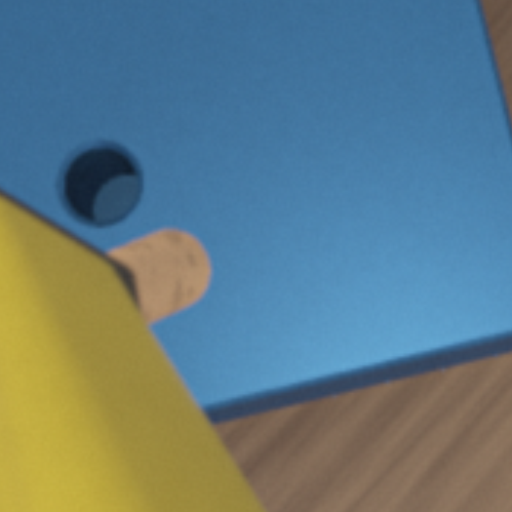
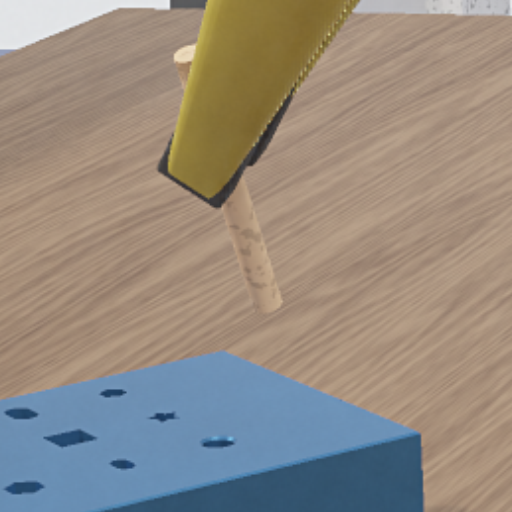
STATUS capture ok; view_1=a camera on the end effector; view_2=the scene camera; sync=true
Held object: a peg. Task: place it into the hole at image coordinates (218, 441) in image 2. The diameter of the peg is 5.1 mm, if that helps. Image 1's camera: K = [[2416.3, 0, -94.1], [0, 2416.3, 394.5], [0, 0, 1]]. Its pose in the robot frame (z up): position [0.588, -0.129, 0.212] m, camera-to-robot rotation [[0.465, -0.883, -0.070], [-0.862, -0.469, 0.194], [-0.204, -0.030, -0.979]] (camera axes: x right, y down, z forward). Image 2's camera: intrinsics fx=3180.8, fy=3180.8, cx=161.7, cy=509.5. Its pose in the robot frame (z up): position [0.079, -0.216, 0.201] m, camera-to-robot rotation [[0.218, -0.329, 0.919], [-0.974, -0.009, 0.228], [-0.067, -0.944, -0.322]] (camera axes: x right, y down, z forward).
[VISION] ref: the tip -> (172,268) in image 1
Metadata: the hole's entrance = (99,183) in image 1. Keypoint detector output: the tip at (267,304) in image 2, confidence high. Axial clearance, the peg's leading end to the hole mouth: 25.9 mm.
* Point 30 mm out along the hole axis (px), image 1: (40,128)
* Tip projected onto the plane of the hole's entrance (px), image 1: (205,297)
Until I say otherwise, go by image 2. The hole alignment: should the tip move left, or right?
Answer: Left
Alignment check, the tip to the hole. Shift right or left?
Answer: Left
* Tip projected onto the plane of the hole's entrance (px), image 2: (276,449)
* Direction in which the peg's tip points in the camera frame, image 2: [0.27, 0.76, 0.58]
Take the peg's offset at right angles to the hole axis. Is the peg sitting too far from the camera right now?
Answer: No
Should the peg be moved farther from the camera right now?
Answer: Yes
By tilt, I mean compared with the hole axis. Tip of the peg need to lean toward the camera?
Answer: Yes
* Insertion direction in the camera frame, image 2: [0.07, 0.94, 0.32]
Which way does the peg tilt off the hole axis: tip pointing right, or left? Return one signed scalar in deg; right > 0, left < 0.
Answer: 12
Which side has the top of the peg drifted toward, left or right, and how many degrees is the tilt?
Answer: Left, 12°
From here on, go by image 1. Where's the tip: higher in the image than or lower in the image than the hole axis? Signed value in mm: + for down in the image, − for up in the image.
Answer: 9
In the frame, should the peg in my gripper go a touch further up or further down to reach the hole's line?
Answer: up
